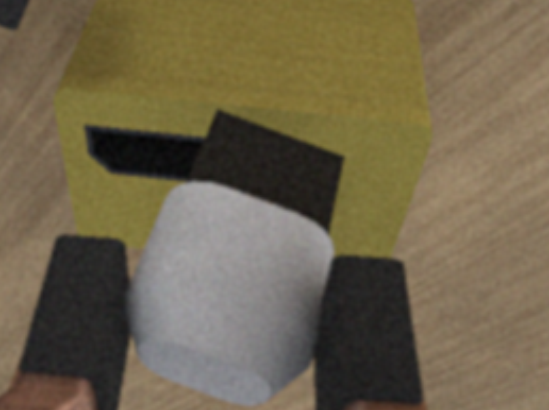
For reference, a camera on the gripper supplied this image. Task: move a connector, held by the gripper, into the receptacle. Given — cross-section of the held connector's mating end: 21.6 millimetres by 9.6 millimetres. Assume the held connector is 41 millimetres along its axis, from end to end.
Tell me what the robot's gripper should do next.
Swing the connector's rear end 8° to the right, pivoting on its leading end. Roll it 12° anticlockwise, as seen from its rear end. Shift the connector 20.7 mm to the left and 15.6 mm away from the viewer. Then push it straight in.
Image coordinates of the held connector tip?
x=272, y=150
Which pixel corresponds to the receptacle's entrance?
x=151, y=155
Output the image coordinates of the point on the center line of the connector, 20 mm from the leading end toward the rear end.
x=243, y=244
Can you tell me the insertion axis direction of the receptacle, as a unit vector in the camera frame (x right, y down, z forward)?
[0.13, -0.71, 0.69]
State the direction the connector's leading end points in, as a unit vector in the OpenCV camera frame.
[0.27, -0.69, 0.67]
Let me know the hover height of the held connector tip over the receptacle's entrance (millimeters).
9.0
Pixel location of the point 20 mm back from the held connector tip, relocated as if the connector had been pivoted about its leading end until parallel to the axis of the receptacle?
x=263, y=247
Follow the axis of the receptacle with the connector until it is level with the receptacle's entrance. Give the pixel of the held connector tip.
x=275, y=114
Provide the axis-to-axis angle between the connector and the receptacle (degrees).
8
